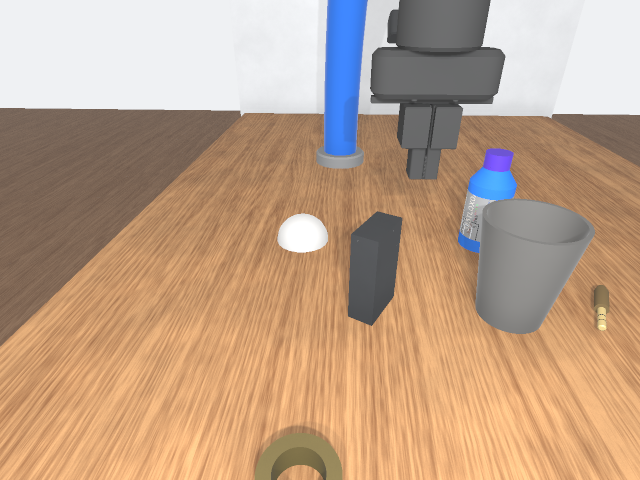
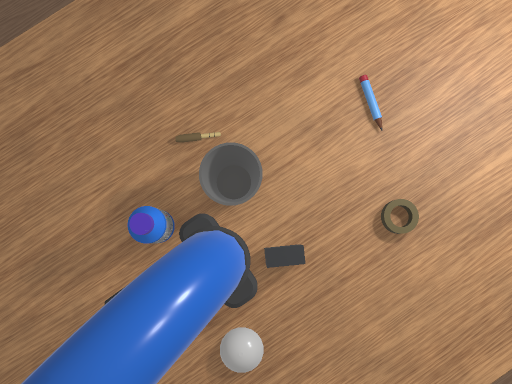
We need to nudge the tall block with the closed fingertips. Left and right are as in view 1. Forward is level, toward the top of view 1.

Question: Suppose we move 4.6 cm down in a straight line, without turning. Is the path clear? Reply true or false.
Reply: true
